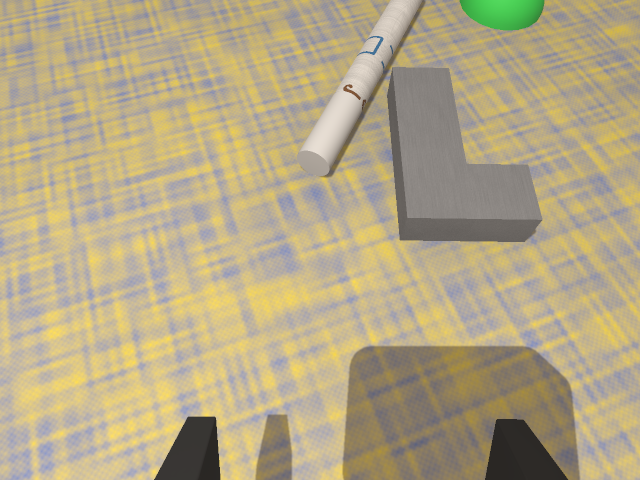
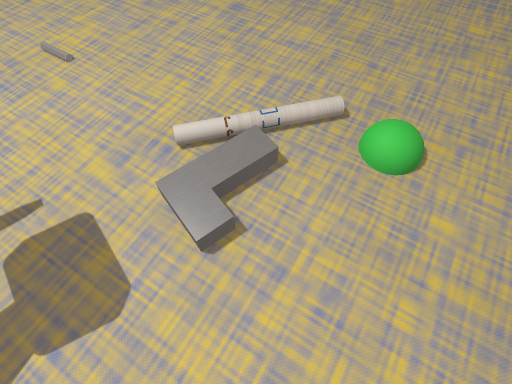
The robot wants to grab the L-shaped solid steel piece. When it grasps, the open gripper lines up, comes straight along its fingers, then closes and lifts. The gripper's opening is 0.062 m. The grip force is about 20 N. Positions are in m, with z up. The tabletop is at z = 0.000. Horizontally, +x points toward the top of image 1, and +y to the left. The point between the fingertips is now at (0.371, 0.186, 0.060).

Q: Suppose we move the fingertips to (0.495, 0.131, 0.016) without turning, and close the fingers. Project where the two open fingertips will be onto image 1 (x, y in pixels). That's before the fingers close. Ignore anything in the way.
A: (391, 156) and (531, 158)

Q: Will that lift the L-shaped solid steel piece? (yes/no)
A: yes

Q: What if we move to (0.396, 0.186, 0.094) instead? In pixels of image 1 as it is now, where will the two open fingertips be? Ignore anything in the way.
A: (202, 296) and (525, 300)
